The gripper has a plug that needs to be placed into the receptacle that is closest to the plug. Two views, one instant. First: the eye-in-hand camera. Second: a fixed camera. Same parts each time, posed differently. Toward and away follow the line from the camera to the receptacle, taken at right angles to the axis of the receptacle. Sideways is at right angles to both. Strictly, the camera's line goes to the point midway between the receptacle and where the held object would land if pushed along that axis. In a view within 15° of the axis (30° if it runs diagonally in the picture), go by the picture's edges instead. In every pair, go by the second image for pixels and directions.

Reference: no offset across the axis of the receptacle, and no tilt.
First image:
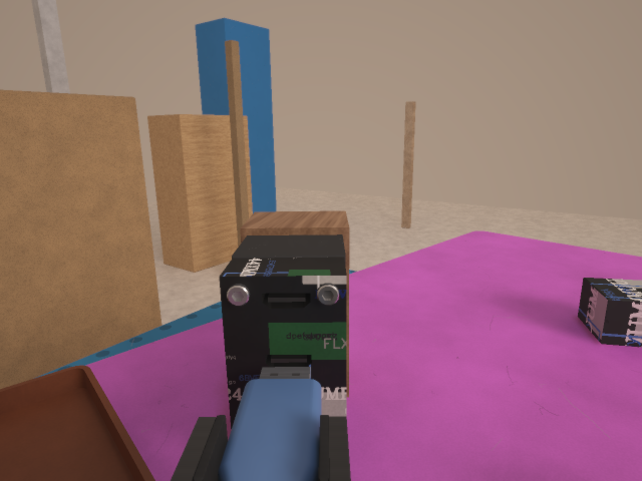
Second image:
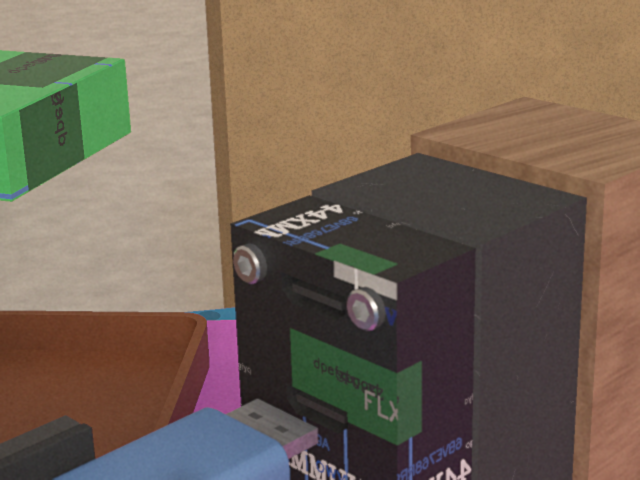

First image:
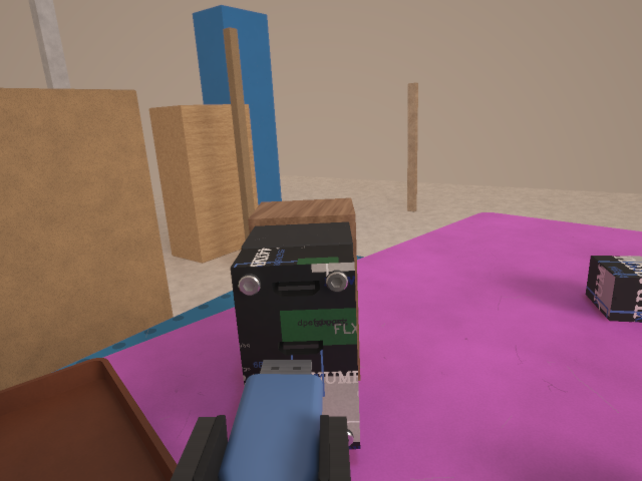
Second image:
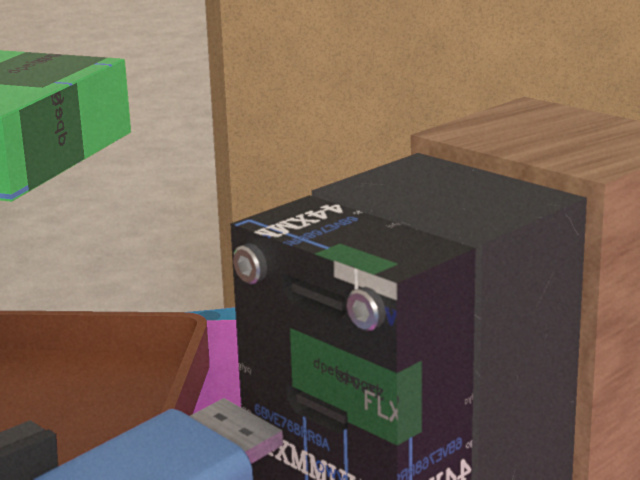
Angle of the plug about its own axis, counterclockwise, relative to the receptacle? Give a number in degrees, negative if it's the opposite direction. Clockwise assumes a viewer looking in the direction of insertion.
-2

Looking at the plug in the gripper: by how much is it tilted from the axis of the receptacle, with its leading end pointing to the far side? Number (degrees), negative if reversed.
-2
